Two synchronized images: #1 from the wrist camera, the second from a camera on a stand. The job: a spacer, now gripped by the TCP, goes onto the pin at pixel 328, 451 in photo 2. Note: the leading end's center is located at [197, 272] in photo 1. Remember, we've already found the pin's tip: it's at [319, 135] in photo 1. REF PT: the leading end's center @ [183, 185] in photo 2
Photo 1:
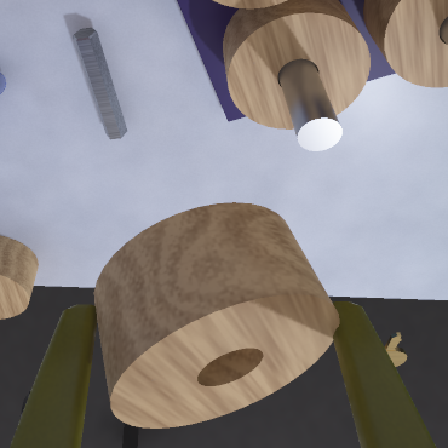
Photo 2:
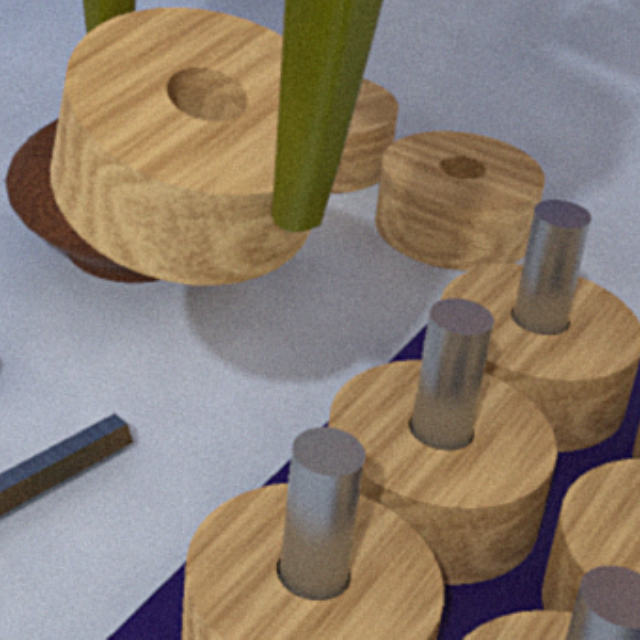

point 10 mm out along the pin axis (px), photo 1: [328, 160]
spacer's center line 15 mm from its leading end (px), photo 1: [219, 336]
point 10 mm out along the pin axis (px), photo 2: [334, 405]
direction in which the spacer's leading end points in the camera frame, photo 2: [-0.16, 0.71, 0.68]
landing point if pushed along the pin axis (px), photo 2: [175, 355]
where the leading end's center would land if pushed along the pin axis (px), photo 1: [192, 157]
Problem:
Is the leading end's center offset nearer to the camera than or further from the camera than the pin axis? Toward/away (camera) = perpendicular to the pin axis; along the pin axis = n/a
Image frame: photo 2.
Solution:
further
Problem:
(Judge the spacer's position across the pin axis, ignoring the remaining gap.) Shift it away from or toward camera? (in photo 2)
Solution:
Toward
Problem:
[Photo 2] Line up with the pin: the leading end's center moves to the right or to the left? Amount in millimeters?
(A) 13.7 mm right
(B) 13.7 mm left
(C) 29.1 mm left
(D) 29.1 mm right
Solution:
D
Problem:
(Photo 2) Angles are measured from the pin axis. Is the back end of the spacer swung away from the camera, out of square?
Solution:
No
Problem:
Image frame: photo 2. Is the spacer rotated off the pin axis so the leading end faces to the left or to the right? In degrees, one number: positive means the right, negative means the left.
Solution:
-10
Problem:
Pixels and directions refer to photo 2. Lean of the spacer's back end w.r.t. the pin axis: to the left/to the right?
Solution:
right
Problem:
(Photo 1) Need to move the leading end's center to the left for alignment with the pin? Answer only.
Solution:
no
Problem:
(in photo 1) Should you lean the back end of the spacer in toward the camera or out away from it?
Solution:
toward
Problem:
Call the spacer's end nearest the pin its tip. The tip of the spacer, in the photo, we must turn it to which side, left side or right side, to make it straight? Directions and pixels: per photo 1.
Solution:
right
